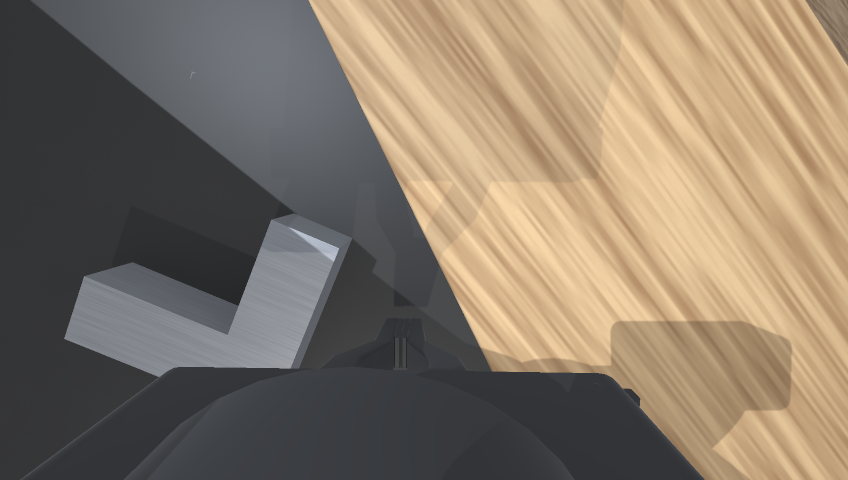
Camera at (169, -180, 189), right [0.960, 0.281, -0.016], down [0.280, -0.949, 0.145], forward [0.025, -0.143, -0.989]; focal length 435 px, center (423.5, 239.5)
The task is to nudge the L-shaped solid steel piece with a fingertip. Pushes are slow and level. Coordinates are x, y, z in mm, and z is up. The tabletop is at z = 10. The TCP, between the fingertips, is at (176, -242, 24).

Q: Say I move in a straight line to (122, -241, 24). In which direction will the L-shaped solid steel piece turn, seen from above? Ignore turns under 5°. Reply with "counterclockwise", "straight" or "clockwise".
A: counterclockwise

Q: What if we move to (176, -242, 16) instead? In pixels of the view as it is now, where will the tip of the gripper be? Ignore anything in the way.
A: (405, 325)

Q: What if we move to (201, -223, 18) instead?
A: (475, 302)

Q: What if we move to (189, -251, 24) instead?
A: (428, 362)
